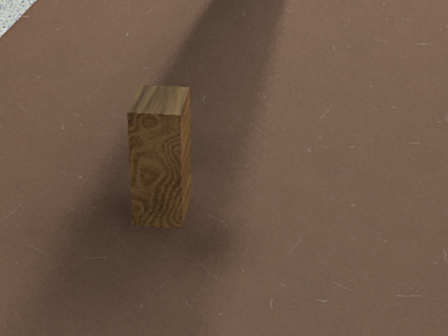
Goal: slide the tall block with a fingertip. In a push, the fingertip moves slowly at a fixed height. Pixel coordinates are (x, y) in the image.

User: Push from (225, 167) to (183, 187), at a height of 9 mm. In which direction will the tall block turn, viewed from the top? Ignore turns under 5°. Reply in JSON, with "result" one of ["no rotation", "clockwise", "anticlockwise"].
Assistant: {"result": "no rotation"}
